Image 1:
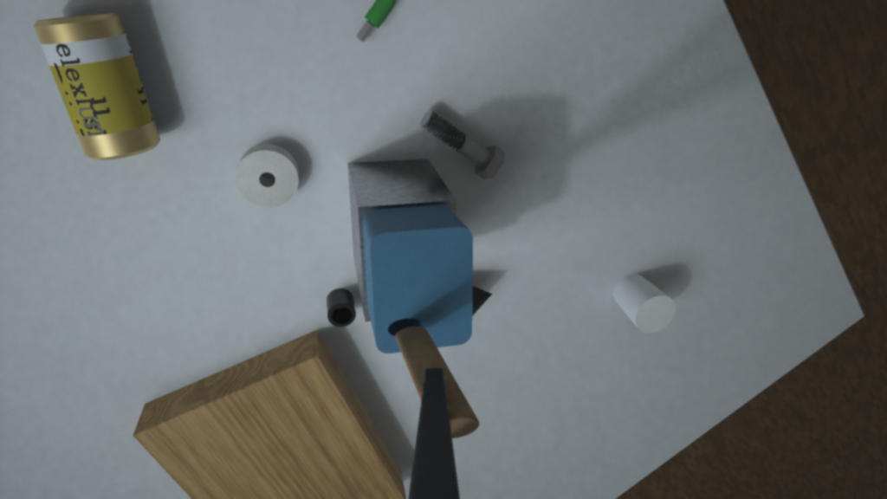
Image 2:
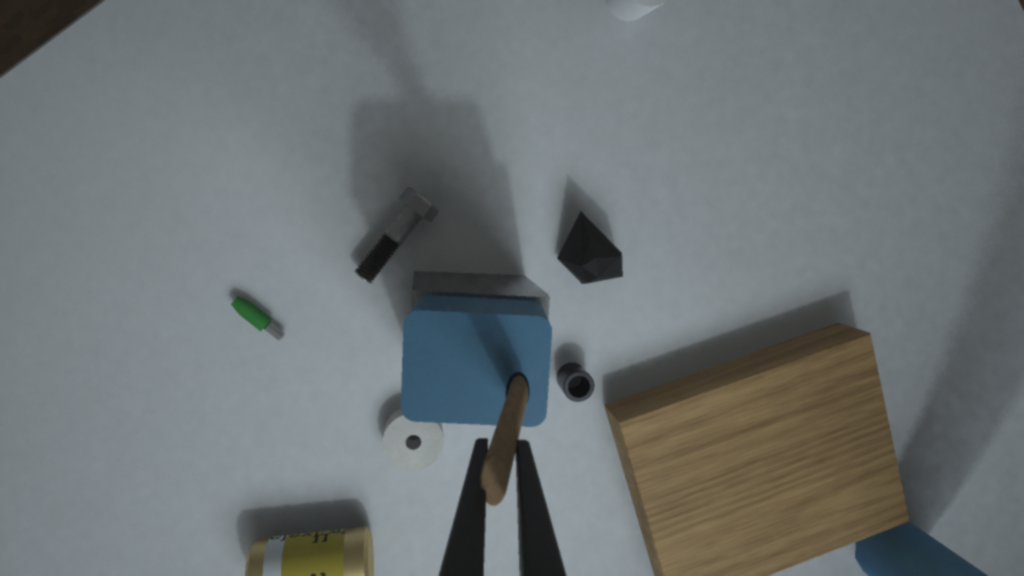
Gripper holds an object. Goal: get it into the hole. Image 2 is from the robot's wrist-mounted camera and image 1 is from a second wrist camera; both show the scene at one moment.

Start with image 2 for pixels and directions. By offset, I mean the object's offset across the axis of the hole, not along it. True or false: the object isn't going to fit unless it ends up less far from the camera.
False

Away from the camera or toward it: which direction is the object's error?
Toward the camera.

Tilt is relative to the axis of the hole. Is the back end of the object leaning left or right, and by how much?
Left, 7°

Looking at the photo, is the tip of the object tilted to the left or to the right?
To the right.

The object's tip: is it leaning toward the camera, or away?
away
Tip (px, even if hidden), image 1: (411, 334)
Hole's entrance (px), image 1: (406, 327)
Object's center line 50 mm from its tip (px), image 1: (435, 383)
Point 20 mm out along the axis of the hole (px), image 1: (413, 349)
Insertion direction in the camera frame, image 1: [-0.22, -0.33, 0.92]
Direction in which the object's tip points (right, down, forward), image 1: [-0.23, -0.22, 0.95]
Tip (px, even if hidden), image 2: (518, 393)
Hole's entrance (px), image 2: (517, 392)
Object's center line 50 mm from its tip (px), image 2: (505, 439)
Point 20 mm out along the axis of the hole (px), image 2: (519, 408)
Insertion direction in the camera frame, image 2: [-0.03, -0.14, 0.99]
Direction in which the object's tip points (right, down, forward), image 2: [0.09, -0.12, 0.99]
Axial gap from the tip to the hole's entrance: 6.4 mm
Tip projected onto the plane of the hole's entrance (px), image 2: (518, 388)
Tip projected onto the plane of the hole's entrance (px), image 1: (409, 327)
